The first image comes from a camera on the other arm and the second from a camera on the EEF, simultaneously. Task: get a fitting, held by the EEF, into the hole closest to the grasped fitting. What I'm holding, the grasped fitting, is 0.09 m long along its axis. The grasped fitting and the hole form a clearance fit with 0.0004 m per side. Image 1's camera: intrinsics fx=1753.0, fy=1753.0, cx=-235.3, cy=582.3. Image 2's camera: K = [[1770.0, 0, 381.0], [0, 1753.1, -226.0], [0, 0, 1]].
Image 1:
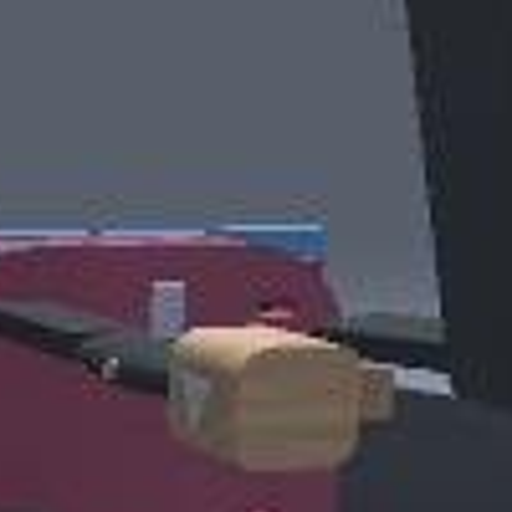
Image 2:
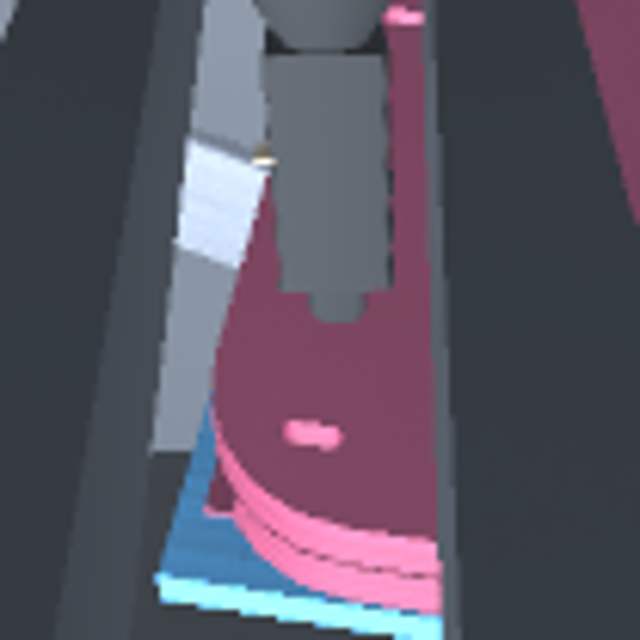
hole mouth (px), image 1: (277, 308)
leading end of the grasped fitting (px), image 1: (324, 328)
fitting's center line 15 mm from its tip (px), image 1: (382, 336)
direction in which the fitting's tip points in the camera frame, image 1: [-0.21, -0.21, 0.96]
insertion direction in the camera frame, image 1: [-0.21, -0.26, 0.94]
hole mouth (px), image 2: (311, 434)
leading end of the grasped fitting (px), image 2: (338, 316)
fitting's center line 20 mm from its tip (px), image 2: (332, 189)
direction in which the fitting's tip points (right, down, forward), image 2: [0.01, 0.78, 0.62]
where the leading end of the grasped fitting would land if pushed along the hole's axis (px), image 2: (342, 433)
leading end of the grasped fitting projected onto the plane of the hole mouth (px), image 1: (257, 313)
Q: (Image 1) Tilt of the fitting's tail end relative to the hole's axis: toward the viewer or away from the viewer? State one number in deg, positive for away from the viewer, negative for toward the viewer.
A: -0.6
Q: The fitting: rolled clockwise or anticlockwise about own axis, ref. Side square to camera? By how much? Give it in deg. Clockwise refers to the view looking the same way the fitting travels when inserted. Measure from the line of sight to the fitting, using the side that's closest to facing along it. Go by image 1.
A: Hard to tell from this view: somewhere between 11.0° anticlockwise and 46.0° anticlockwise. A closer look or another angle would help.
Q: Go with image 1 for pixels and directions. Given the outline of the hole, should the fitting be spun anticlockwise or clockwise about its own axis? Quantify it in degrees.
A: Hard to tell from this view: somewhere between 24.0° clockwise and 6.0° anticlockwise. A closer look or another angle would help.
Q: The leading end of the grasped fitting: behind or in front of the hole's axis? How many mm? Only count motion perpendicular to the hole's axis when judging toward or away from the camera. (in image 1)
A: 3.0 mm in front
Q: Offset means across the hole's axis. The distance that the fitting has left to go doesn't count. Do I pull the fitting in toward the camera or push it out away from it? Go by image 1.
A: Push it out away from the camera, 3.0 mm.
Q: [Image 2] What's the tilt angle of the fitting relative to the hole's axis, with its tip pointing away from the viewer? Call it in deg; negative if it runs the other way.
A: 2.8
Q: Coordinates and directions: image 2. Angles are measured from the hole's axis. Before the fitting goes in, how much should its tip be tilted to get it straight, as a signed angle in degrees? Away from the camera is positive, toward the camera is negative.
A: -2.8°
